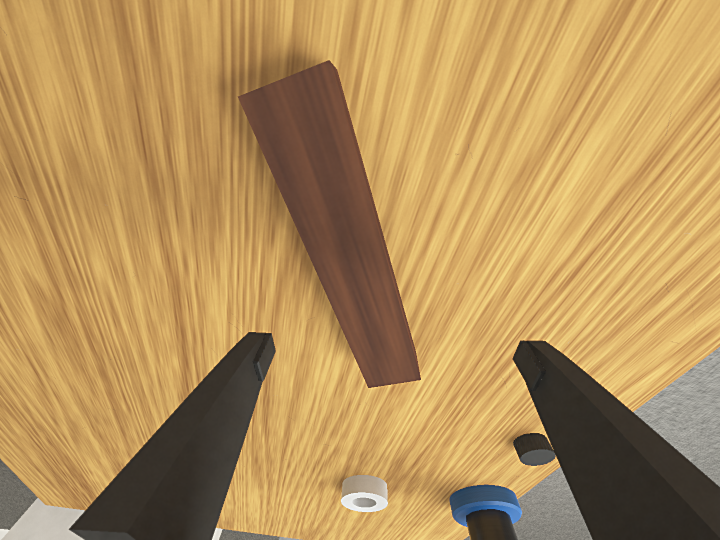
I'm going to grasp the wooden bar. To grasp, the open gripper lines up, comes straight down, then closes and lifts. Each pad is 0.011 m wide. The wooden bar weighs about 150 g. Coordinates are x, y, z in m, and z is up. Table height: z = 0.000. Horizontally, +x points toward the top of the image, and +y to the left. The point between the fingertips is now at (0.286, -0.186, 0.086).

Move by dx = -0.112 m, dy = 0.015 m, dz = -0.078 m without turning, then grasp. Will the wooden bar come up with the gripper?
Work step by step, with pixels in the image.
Open fingertips: (306, 367) and (417, 371)
Their height above the table: 0.008 m
Way in: clear.
The fingers overlap it by 0.019 m from their tips.
They only catch its edge, so the first finger pushes it aside.
Answer: No

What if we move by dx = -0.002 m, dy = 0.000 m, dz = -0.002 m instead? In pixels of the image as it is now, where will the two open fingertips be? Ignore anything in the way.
(276, 341) and (512, 348)

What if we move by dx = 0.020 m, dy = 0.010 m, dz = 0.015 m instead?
(219, 331) and (525, 341)

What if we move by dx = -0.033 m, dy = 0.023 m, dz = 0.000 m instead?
(237, 389) and (443, 397)
